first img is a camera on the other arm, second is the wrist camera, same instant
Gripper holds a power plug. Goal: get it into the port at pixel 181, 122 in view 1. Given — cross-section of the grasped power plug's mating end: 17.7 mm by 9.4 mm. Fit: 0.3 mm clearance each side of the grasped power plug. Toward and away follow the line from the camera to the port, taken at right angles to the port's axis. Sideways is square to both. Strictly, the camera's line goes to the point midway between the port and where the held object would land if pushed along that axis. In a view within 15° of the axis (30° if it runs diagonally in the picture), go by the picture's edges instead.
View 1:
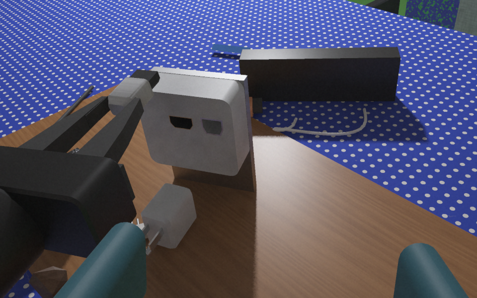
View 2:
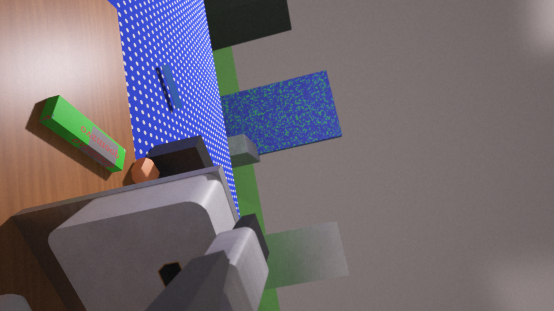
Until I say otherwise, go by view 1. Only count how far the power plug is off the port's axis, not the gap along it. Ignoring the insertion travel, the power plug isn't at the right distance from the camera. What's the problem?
It's too close to the camera.

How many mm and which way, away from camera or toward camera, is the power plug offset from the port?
17.6 mm toward the camera.

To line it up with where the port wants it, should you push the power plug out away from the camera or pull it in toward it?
Push out

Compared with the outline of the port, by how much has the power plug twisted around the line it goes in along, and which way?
Anticlockwise, 4°.

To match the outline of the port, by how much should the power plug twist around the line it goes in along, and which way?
Clockwise, 4°.

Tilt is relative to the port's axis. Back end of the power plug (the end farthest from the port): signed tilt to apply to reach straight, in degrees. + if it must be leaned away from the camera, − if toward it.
-8°

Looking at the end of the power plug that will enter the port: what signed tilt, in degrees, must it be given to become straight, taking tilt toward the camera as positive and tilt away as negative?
-8°

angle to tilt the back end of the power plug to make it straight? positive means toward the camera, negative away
+8°

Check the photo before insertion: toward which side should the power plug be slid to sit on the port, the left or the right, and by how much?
The right, 39.0 mm

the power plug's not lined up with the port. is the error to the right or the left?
to the left

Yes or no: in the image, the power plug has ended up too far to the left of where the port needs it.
Yes
